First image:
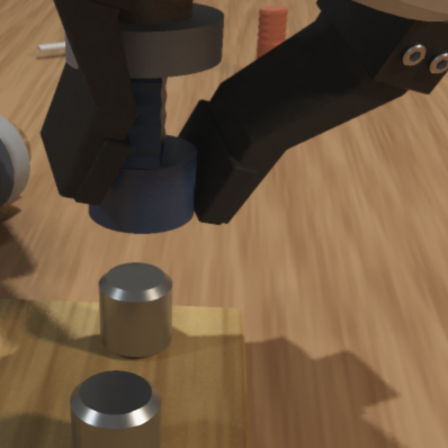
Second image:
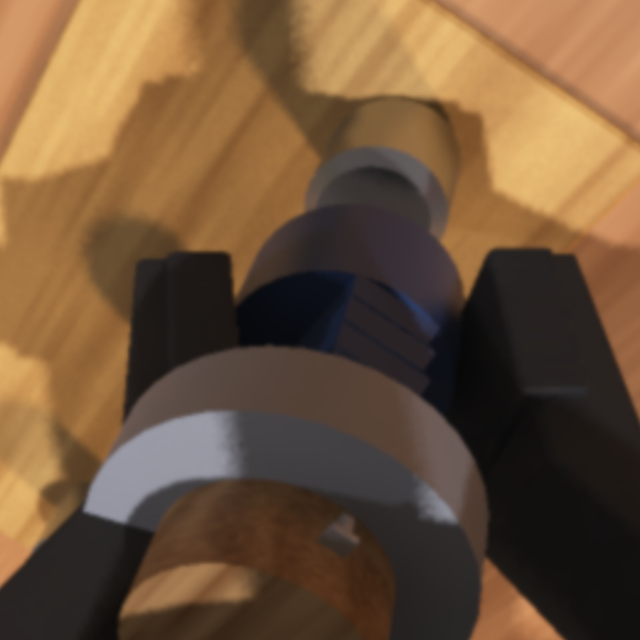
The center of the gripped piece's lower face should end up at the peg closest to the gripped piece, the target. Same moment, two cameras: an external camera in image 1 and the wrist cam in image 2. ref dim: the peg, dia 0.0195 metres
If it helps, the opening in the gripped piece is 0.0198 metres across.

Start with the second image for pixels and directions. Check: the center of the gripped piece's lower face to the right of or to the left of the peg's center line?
right
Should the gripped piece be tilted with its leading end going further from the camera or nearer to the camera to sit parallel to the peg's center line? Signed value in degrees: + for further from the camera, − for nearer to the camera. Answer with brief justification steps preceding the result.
Leading end at [353, 301]
50 mm back along its center line: [266, 587]
If it were straight, that would be at [252, 589]
The difference has a component of 7.1 px nearer to the camera
At about 7.62 px/mm, that's 7.1 / 7.62 = 0.9 mm
Its back end leans asin(0.9 / 50) = 1° that way, so its leading end points further from the camera
So: -1
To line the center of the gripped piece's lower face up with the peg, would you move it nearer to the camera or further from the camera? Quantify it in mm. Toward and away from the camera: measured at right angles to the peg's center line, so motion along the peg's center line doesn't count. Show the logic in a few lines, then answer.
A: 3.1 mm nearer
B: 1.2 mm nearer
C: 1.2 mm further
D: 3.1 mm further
The second image: leading end at [353, 301], peg at [371, 219]
The first image: leading end at [140, 212], peg at [135, 276]
Let g be the gap along the axis, d the offset away from the second image's camera, and s the offset to the right in the second image
s ≈ 1.2 mm
In the second image it looks 10.0 mm out along the axis: 0.47 g + 0.88 d - 0.01 s = 10.0
In the first image it looks 16.1 mm out along the axis: 0.87 g - 0.48 d + 0.11 s = 16.1
Solving: g = 19.0 mm, d = 1.2 mm
So: B
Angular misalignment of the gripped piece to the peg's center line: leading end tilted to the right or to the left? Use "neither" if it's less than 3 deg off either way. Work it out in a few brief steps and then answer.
Leading end at [353, 301]
50 mm back along its center line: [266, 587]
If it were straight, that would be at [252, 589]
The difference has a component of 12.8 px to the right
At about 11.53 px/mm, that's 12.8 / 11.53 = 1.1 mm
Its back end leans asin(1.1 / 50) = 1° that way, so its leading end points to the left
So: neither
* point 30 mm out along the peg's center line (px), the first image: [134, 169]
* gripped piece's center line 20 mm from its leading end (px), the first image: [142, 135]
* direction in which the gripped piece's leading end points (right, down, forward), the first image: [0.02, 0.88, 0.47]
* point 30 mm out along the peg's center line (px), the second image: [328, 338]
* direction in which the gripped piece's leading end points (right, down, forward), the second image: [0.32, -0.57, 0.76]
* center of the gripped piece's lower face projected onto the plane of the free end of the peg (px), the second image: [377, 230]
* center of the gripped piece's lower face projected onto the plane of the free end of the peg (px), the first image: [141, 278]
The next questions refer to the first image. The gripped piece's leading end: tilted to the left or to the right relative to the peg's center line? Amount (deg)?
1 deg left
